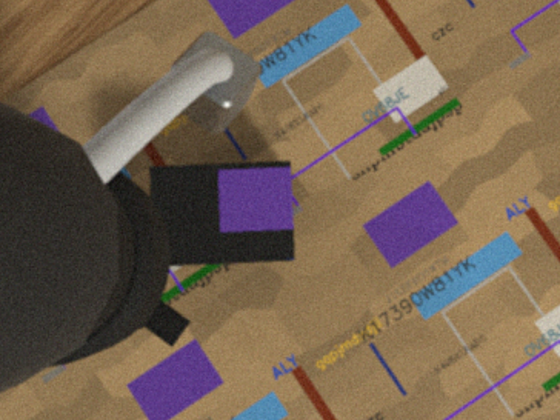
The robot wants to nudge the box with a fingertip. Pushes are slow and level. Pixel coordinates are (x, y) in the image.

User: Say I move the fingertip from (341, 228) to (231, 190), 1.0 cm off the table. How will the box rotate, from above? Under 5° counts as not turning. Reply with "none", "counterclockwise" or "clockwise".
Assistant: counterclockwise
